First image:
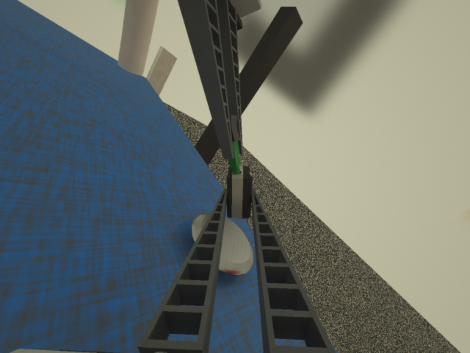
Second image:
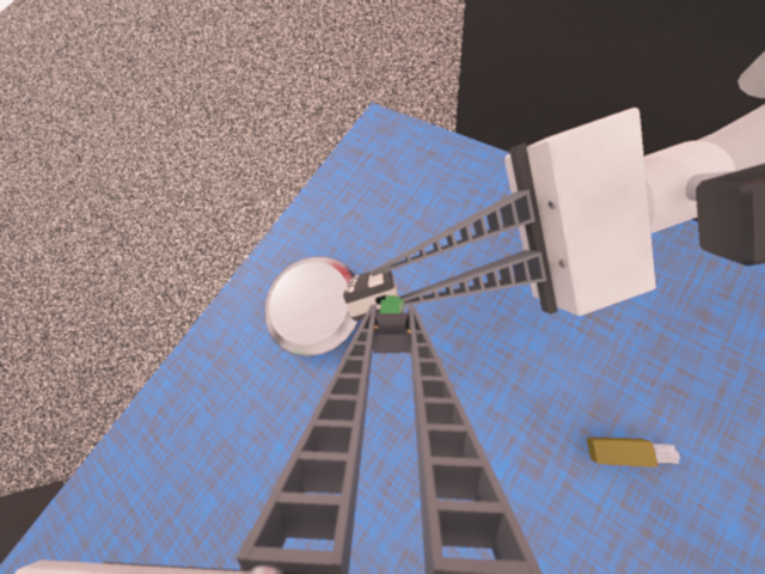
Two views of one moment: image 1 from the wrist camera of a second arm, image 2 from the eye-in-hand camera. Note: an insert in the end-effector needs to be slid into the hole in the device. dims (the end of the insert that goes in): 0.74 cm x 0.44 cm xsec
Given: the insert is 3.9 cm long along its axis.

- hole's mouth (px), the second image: (382, 299)
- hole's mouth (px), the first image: (238, 172)
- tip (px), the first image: (236, 173)
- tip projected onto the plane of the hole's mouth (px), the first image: (236, 174)
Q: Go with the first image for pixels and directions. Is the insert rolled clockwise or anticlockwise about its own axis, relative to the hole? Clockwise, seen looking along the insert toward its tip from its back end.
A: clockwise
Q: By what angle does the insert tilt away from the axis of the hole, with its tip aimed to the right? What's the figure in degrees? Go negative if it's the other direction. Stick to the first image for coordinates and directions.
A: 10
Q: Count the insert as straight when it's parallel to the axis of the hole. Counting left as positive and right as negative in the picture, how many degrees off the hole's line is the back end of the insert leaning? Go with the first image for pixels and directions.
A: 10°
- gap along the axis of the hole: 0.0010 m
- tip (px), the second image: (392, 298)
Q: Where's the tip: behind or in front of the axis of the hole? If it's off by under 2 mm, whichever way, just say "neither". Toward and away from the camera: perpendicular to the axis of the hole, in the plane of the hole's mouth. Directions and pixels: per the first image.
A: in front
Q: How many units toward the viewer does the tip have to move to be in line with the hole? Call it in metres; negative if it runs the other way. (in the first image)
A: -0.0057
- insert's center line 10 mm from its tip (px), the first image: (234, 159)
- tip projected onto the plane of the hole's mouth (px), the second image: (392, 298)
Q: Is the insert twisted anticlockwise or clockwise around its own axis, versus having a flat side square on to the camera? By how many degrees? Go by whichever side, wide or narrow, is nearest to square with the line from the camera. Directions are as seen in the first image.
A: Unclear from this view: somewhere between 43 deg clockwise and 3 deg anticlockwise. A closer look or another angle would help.
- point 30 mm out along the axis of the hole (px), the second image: (381, 320)
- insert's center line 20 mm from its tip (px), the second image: (392, 318)
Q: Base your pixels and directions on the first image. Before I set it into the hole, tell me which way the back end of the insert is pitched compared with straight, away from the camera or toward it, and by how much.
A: Away from the camera by 6°
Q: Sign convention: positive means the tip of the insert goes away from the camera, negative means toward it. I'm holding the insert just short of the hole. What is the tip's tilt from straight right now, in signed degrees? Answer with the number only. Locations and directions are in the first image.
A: -6
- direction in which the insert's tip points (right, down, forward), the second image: [0.04, -0.43, 0.90]
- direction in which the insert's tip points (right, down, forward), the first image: [0.15, 0.96, 0.23]
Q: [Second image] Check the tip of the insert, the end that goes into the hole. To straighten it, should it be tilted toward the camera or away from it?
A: Away from it
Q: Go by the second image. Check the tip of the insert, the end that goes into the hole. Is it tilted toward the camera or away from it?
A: Toward the camera
